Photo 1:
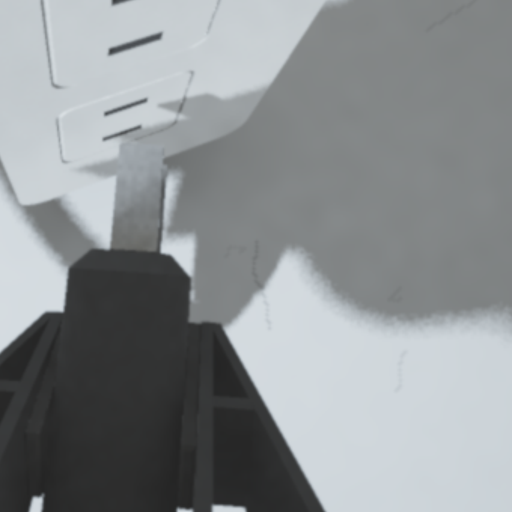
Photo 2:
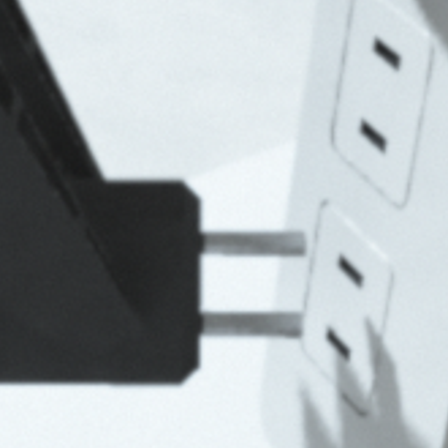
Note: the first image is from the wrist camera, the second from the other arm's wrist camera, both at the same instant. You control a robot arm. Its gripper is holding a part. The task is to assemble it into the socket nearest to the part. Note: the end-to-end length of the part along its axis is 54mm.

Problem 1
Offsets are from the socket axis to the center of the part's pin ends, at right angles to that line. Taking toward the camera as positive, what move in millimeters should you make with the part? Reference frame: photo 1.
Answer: -5.4 mm
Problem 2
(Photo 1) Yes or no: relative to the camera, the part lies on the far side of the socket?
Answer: No
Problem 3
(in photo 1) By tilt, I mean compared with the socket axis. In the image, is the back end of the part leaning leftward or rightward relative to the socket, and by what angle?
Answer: Leftward, 26°
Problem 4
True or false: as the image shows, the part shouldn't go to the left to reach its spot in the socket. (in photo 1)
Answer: False
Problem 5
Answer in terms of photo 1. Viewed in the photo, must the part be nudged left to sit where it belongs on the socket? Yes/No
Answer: Yes
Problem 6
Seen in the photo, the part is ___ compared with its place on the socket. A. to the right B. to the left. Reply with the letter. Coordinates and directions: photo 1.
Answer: A
